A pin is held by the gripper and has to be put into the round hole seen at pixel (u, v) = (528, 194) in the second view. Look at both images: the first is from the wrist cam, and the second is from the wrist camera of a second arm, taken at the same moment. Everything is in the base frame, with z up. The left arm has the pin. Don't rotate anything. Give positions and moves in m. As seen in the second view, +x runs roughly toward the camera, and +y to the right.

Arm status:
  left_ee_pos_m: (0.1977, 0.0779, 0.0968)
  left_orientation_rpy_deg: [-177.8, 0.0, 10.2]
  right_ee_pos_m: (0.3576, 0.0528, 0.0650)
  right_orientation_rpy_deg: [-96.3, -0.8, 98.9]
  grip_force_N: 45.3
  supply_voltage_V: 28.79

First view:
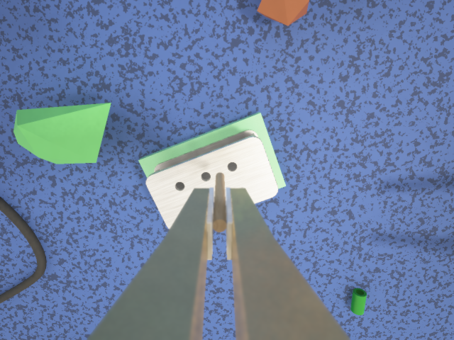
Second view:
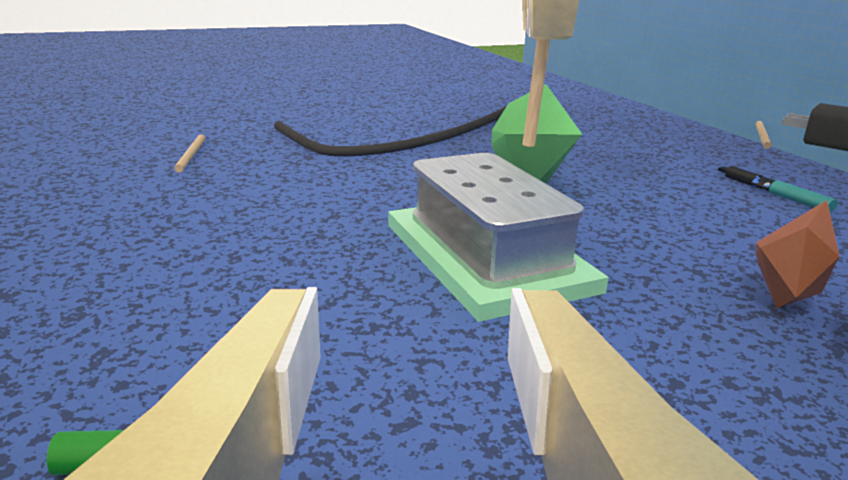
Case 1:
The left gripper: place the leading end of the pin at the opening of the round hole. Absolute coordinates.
(0.2053, 0.0795, 0.0780)
